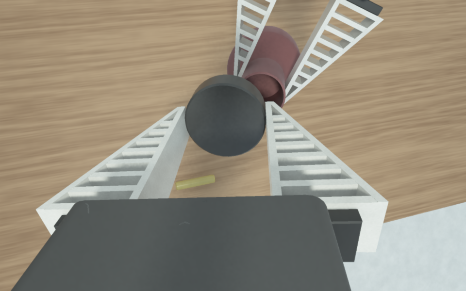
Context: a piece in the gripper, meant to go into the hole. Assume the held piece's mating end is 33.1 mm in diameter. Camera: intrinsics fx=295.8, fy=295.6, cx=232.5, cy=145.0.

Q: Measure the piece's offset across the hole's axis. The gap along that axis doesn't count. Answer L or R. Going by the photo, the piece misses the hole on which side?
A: L
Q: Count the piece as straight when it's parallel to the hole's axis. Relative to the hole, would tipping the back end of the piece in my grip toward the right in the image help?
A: No
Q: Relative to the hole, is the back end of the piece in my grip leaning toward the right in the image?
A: Yes
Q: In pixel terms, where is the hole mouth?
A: (260, 96)
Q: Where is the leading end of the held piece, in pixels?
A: (232, 93)
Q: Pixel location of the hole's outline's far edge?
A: (254, 116)
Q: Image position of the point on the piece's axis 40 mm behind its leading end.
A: (226, 118)
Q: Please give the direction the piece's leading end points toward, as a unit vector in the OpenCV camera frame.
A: [0.09, -0.51, 0.86]
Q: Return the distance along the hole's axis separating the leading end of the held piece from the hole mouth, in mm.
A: 11 mm
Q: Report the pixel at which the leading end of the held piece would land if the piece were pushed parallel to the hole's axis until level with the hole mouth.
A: (234, 88)
